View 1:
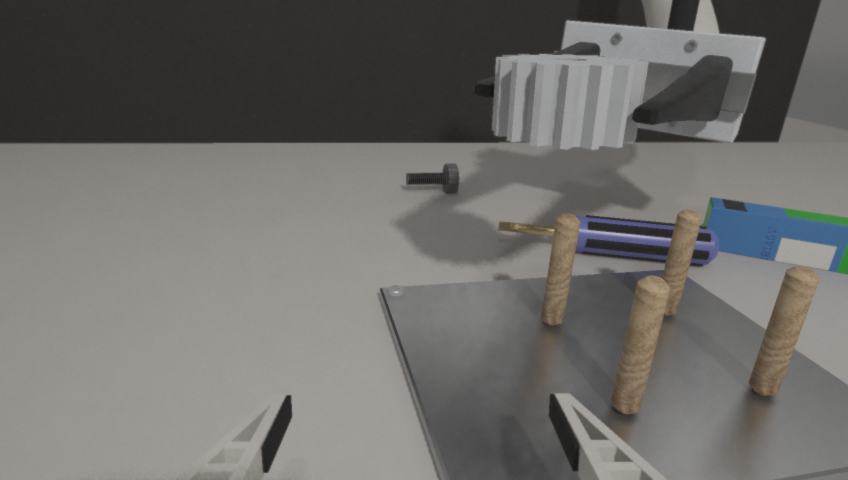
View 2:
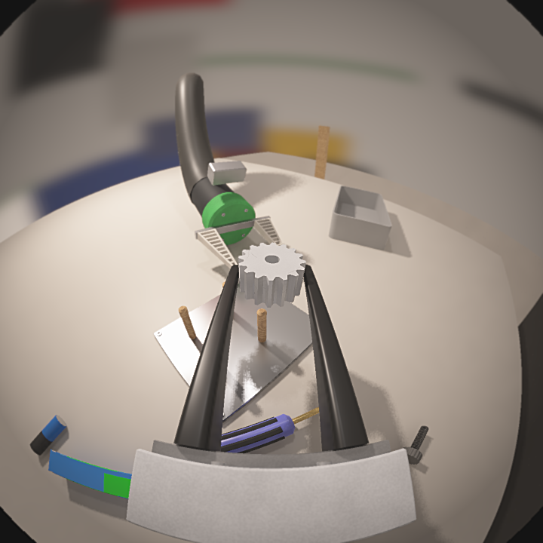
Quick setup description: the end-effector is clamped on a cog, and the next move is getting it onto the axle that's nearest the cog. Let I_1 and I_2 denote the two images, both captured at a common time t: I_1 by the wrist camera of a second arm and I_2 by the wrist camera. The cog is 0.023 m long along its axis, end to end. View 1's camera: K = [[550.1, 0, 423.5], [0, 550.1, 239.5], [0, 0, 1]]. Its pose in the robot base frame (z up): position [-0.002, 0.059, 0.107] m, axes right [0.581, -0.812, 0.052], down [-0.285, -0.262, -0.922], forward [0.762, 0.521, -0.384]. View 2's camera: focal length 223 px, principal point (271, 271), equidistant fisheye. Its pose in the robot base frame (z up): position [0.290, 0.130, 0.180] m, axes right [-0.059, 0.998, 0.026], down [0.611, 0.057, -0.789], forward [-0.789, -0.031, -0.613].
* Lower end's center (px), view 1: (562, 133)
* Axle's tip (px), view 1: (568, 215)
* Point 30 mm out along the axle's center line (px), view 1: (583, 126)
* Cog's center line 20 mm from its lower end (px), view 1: (569, 68)
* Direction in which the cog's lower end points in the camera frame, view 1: [-0.01, 0.92, 0.38]
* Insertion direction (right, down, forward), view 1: [-0.05, 0.92, 0.38]
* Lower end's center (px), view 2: (270, 285)
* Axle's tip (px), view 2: (261, 310)
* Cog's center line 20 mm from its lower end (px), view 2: (272, 262)
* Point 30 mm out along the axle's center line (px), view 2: (261, 282)
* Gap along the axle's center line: 27 mm
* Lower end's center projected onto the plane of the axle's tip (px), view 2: (269, 310)
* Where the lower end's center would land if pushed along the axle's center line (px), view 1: (550, 212)
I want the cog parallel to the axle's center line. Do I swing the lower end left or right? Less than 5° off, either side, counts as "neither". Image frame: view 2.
neither
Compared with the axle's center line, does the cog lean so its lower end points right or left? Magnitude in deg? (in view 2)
Left, 2°
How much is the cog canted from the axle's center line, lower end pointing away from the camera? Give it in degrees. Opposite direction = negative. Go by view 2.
-1
